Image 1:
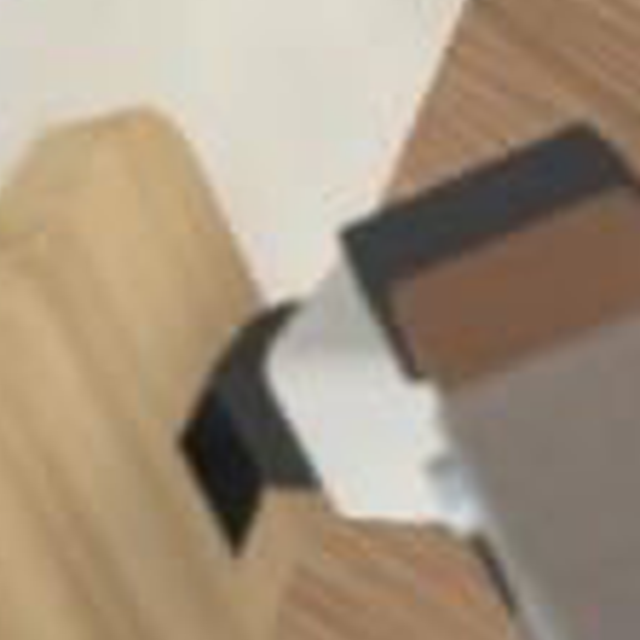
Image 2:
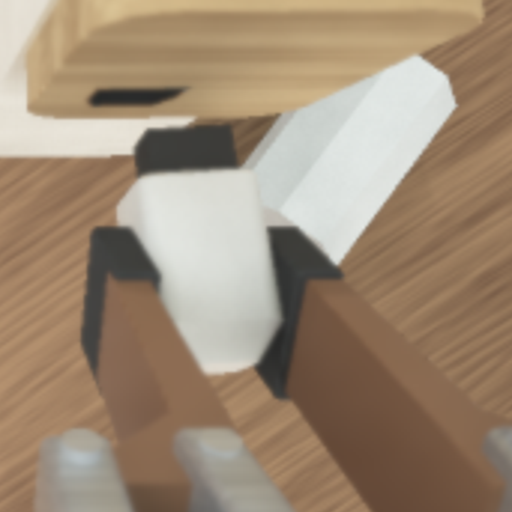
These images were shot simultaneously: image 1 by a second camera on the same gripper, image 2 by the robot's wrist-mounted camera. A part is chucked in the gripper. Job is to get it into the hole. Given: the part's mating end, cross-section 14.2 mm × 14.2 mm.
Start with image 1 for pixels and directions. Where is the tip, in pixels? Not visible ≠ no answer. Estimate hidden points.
(271, 385)
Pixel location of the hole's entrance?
(229, 454)
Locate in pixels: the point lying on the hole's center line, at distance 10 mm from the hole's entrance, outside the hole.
(320, 443)
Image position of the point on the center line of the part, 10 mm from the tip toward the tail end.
(358, 382)
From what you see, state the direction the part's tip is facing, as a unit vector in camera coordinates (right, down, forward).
[-0.65, 0.09, 0.76]
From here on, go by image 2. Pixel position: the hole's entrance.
(132, 97)
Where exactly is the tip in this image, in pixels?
(175, 141)
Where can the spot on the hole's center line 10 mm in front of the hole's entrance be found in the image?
(133, 154)
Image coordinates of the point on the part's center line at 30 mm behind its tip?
(201, 310)
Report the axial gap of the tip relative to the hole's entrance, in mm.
7.7 mm
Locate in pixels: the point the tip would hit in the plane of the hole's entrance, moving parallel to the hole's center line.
(174, 97)
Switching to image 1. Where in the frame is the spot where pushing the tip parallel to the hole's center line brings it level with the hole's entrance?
(200, 395)
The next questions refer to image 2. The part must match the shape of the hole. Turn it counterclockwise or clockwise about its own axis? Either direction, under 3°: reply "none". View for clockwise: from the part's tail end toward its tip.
none
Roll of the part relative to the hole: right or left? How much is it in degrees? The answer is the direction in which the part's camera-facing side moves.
right, 1°
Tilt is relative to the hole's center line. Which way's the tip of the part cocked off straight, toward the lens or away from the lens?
Away
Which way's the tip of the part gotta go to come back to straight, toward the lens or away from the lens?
Toward
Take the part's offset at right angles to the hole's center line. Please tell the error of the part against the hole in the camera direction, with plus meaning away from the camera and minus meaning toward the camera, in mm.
+2.2 mm
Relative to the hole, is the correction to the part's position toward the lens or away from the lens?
Toward the lens
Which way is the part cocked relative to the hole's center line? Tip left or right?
left
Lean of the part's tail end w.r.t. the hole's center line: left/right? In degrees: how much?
right, 6°
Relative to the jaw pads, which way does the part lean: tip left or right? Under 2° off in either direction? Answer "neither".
left
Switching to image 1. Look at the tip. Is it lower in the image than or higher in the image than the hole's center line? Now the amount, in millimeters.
higher, 6.1 mm
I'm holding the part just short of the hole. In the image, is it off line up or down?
up
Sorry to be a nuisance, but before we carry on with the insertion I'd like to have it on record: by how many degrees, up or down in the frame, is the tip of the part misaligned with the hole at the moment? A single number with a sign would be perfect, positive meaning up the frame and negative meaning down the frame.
+5°
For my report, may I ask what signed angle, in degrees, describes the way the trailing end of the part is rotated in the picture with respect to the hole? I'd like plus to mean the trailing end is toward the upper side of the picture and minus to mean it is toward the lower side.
-5°
